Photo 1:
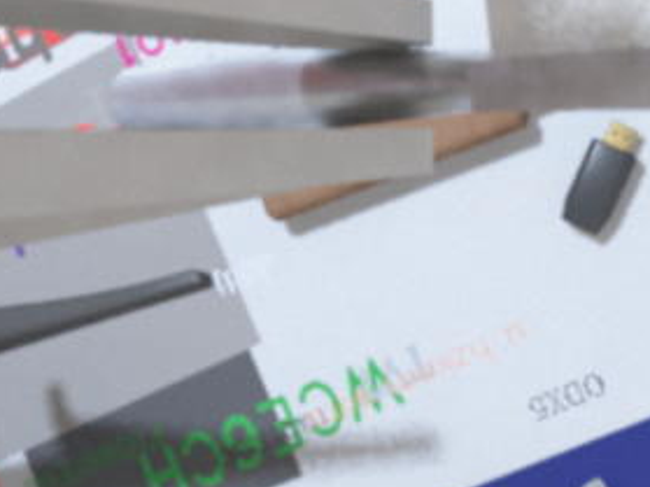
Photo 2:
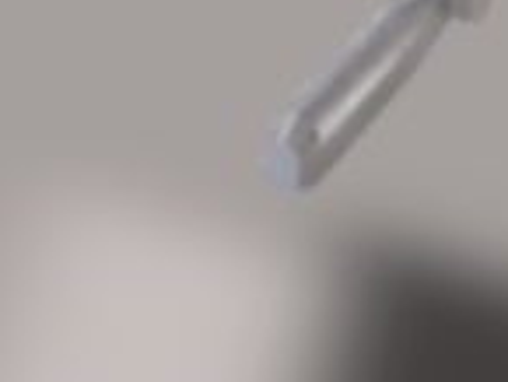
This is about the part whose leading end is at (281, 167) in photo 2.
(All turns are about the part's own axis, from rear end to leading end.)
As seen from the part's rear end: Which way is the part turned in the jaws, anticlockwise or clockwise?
Anticlockwise
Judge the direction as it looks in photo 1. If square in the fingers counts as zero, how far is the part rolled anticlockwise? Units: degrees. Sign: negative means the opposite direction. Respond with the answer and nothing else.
7
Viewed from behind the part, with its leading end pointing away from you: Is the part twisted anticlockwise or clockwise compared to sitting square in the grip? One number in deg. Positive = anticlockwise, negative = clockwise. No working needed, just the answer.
7
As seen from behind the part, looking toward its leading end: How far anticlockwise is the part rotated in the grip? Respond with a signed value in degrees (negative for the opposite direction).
7
